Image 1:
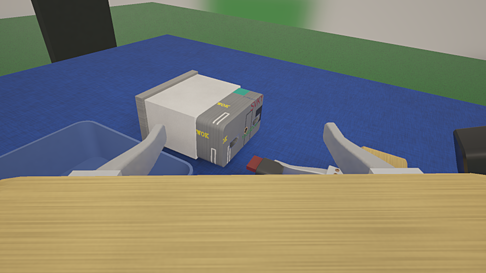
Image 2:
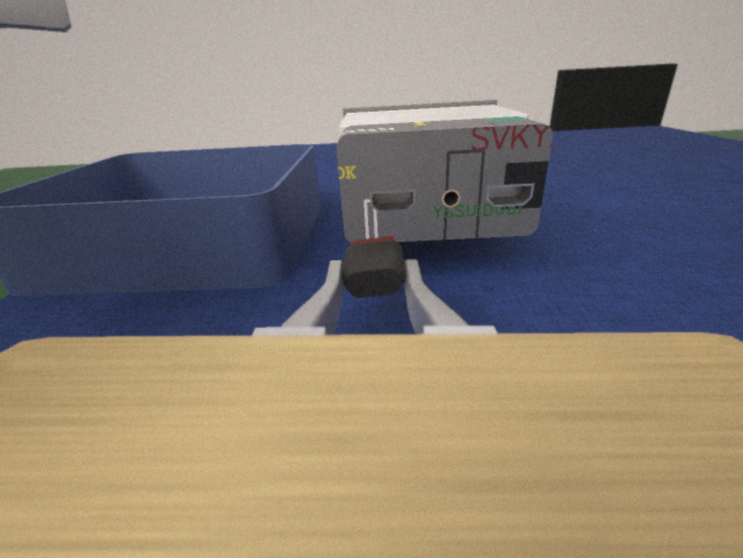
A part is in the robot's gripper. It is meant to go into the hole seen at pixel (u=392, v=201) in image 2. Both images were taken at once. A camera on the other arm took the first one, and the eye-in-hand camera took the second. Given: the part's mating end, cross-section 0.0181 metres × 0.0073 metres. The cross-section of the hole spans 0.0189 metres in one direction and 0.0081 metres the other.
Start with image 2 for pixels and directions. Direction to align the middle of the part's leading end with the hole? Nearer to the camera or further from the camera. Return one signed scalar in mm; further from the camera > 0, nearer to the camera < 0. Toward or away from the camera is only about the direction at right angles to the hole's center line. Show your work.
Image 2: tip at x=373, y=245, hole at x=392, y=201
Image 1: tip at x=250, y=163, hole at x=234, y=141
Let g be the gap along the axis, d the offset away from image 2's camera, and s the offset to the right in image 2
s ≈ -9.9 mm
In image 2 it looks 16.7 mm out along the axis: 0.29 g + 0.95 d + 0.09 s = 16.7
In image 1 it looks 22.4 mm out along the axis: 0.93 g + 0.24 d + 0.28 s = 22.4
Solving: g = 24.2 mm, d = 11.1 mm
Final answer: -11.1

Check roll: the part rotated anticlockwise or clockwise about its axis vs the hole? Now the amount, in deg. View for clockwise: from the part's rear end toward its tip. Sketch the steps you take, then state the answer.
Across its tip, its midline runs from x=352, y=248 to x=395, y=243
Matched to the hole, that would run from x=352, y=246 to x=395, y=244
So it's rolled about 4° anticlockwise
Final answer: anticlockwise, 4°

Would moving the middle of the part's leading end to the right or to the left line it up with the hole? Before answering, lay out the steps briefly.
Tip at x=373, y=245, hole at x=392, y=201
Gap along the axis ≈ 24.3 mm
Pushed straight in, it lands at x=373, y=225
Its miss has a component of 21.1 px to the left
Scale that way ≈ 2.13 px/mm
Offset = 21.1 / 2.13 = 9.9 mm
Final answer: right

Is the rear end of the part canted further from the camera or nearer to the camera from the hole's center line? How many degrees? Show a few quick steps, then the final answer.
If it were straight, the part would be seen about 23° from end-on
It's seen about 23° from end-on
Its rear end leans 23 - 23 = 0°
Final answer: 0°

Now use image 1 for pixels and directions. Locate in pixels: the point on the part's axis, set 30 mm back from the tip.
x=277, y=173

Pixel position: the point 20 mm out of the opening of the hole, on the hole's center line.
x=251, y=148

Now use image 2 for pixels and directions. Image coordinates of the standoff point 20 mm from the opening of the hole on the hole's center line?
x=395, y=215

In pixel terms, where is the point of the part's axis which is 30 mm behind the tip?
x=373, y=279

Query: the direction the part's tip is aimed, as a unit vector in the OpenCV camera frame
[0.00, -0.47, 0.88]

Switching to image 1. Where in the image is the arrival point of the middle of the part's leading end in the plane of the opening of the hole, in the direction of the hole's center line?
x=229, y=155
